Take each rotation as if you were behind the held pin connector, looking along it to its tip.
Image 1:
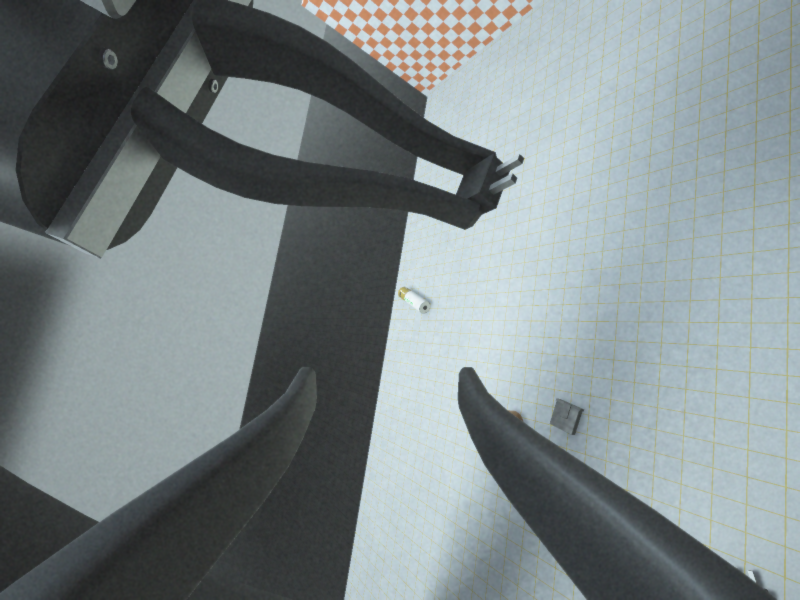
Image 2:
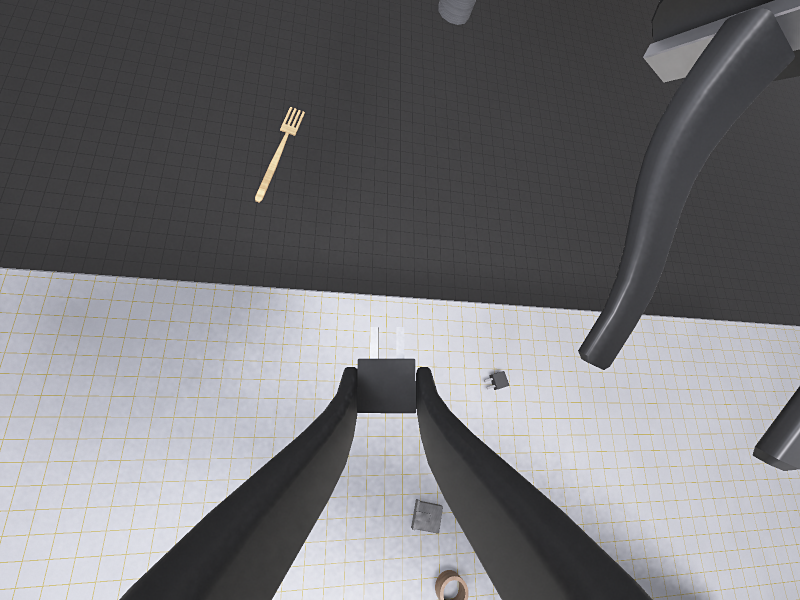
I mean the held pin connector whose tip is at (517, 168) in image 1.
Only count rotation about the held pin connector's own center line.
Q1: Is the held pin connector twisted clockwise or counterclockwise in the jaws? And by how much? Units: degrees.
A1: 4° counterclockwise
